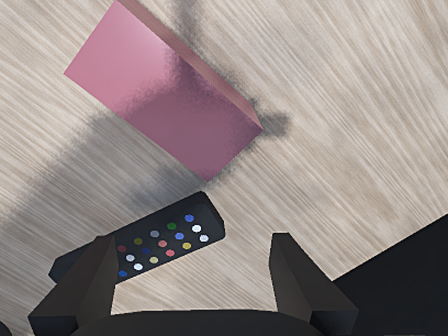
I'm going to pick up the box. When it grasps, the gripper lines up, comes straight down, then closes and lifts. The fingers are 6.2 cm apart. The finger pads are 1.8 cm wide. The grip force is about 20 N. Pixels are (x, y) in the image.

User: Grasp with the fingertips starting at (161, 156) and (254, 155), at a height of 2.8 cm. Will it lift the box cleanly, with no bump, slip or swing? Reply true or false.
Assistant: false
